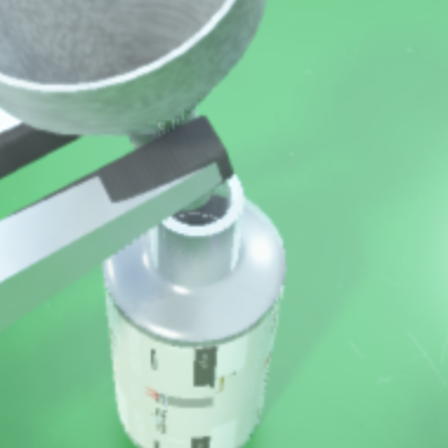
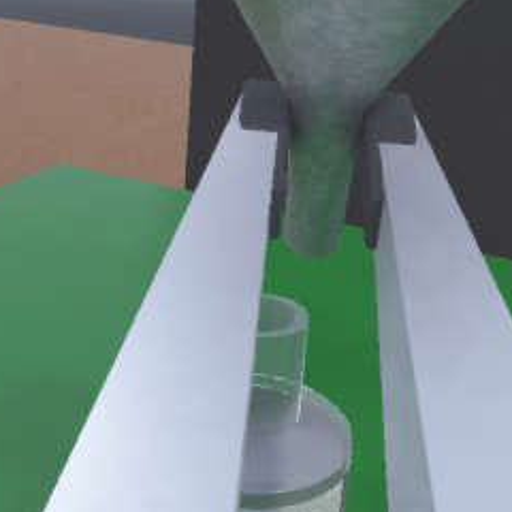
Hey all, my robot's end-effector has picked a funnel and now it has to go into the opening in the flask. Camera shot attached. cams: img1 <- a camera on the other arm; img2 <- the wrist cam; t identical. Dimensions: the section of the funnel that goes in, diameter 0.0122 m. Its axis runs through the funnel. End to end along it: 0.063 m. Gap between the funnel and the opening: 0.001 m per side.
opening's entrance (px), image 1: [196, 196]
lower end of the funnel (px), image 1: [187, 186]
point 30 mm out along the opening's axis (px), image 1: [199, 97]
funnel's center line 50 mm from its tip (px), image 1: [115, 11]
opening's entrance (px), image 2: [259, 313]
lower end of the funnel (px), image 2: [311, 240]
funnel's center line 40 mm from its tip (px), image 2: [336, 30]
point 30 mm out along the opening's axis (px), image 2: [272, 160]
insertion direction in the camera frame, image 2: [-0.08, 0.97, 0.21]
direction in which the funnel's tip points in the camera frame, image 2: [-0.08, 0.90, 0.43]
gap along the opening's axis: 17.6 mm
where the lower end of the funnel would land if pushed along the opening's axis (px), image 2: [303, 332]
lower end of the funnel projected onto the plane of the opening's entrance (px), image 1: [186, 239]
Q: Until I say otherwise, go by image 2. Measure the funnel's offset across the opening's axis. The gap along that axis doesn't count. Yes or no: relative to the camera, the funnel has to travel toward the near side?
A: No
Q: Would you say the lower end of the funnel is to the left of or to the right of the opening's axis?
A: right
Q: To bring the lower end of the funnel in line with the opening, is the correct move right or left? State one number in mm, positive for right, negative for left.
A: -8.3
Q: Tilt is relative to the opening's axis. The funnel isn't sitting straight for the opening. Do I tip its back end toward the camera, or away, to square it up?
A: Away
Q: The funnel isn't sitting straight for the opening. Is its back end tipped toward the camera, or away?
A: Toward
